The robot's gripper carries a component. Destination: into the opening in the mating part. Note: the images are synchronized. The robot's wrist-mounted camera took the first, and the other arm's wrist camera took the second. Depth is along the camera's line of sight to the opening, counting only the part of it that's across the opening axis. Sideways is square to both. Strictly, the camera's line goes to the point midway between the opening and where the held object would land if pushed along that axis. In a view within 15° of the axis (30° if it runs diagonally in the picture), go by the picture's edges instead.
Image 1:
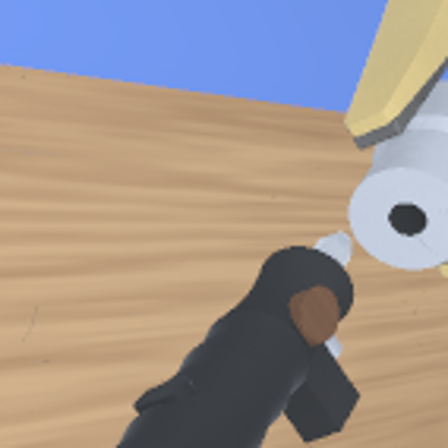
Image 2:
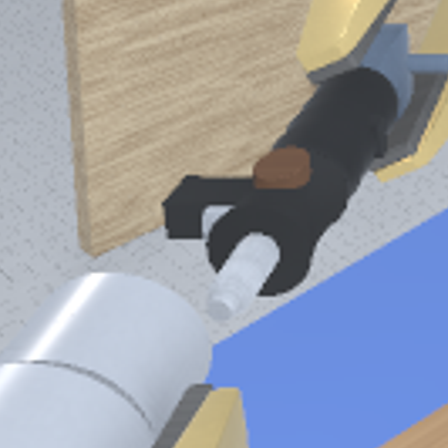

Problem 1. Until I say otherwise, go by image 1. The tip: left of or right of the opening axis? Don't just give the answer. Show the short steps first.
Tip at (341, 240), opening at (407, 219)
Gap along the axis ≈ 8.1 mm
Pushed straight in, it lands at (366, 203)
Its miss has a component of 43.7 px left
Scale that way ≈ 6.98 px/mm
Offset = 43.7 / 6.98 = 6.3 mm
So: left

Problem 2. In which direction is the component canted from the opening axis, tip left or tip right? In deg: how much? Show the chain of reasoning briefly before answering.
Tip at (341, 240)
30 mm back along its center line: (201, 429)
If it were straight, that would be at (213, 430)
The difference has a component of 10.7 px left
At about 9.67 px/mm, that's 10.7 / 9.67 = 1.1 mm
Its rear end leans asin(1.1 / 30) = 2° that way, so its tip points right
So: right, 2°
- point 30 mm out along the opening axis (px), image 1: (307, 388)
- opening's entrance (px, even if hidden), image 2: (123, 344)
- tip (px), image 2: (218, 311)
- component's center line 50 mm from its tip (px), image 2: (384, 63)
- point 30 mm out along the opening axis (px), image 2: (261, 147)
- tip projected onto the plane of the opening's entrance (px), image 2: (178, 377)

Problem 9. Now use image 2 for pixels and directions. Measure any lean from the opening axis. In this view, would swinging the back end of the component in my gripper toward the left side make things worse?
No

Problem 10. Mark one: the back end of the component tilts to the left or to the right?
right
